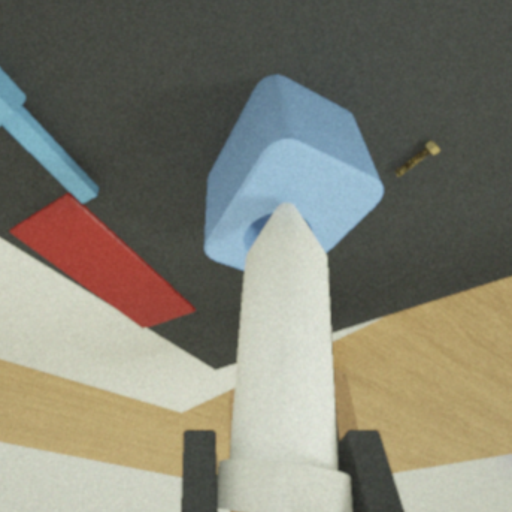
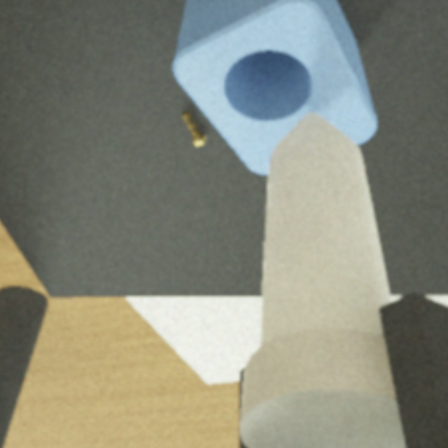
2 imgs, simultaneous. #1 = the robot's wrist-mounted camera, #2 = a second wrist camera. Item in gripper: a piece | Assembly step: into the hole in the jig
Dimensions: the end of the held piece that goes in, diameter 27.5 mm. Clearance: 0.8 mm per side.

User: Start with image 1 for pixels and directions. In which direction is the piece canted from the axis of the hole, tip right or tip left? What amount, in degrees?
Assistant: Right, 6.8 degrees
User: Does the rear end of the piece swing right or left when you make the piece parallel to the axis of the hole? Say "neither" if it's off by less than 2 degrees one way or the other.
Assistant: Right
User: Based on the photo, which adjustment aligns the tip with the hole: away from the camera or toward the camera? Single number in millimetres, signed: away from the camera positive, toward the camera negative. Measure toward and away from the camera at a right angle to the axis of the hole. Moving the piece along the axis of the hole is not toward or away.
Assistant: +18.2
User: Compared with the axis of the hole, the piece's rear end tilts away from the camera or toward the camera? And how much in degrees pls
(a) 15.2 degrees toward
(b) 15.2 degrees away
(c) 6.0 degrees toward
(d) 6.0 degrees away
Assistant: d
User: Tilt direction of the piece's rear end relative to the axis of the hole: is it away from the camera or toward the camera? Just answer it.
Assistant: Away
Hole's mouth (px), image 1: [277, 238]
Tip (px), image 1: [286, 209]
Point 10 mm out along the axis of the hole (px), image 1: [279, 255]
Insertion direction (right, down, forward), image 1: [0.04, -0.80, 0.60]
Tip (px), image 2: [311, 120]
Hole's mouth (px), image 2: [267, 87]
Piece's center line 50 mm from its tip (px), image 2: [319, 225]
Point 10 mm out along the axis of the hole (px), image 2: [268, 107]
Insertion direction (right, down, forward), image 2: [0.03, -0.71, 0.70]
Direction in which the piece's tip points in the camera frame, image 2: [0.08, -0.60, 0.79]
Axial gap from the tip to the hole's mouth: 3.6 mm
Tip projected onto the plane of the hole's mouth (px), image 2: [311, 114]
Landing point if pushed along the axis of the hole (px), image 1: [285, 203]
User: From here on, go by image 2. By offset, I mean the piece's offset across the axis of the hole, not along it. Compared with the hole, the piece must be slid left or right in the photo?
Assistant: Left
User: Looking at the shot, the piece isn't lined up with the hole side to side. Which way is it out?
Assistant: Right
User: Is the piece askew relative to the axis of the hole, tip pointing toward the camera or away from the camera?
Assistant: Away
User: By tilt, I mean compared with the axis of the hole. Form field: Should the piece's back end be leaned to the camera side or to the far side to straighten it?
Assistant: The back end should be leaned 8.8° to the far side.
